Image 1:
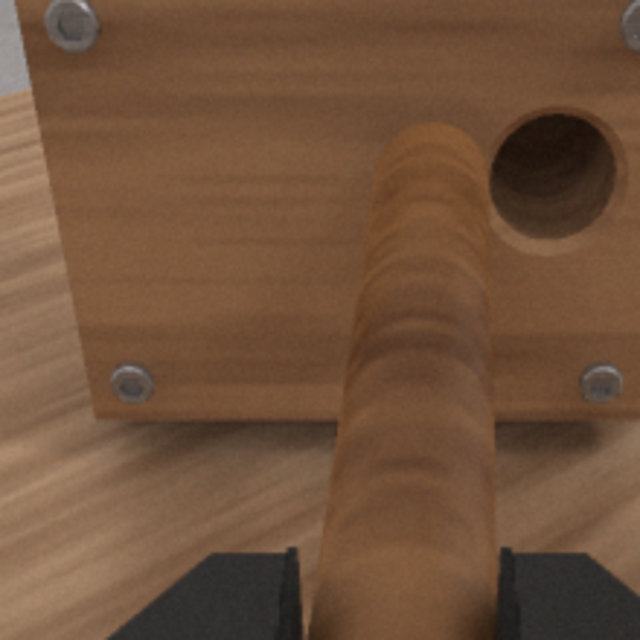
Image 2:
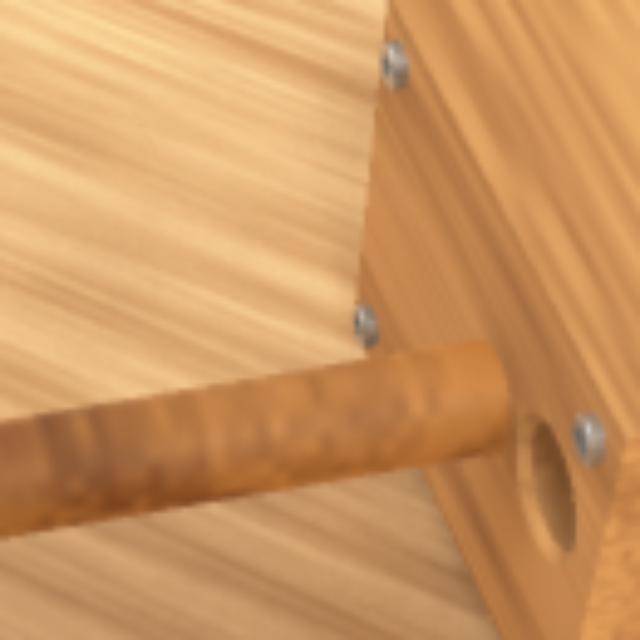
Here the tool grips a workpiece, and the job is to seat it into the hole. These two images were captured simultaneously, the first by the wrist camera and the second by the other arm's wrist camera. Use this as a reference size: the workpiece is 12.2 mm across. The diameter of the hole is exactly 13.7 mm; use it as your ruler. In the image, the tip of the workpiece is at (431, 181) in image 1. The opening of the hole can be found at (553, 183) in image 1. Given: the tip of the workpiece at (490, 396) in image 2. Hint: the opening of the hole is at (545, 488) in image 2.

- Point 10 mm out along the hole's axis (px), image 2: (453, 509)
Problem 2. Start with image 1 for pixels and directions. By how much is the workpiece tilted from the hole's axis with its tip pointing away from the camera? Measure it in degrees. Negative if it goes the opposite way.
1.6
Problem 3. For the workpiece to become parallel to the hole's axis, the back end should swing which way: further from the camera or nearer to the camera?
Further
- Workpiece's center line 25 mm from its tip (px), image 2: (261, 435)
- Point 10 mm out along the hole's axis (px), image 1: (561, 224)
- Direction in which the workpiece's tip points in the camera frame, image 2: [0.98, -0.18, 0.10]
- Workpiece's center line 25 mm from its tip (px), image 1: (425, 286)
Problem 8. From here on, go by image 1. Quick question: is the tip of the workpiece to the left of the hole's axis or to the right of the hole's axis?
Left
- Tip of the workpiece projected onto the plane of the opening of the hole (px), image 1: (431, 176)
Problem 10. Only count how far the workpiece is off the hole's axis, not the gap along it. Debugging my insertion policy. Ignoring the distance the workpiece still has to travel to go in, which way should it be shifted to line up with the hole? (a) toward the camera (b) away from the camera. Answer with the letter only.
b
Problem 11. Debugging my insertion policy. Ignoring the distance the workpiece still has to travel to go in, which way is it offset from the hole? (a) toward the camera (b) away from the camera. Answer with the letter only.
a
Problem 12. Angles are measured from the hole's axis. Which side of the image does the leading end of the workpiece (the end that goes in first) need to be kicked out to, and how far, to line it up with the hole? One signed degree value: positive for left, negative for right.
2.2°
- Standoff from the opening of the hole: 1.2 mm
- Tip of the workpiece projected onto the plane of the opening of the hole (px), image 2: (500, 393)
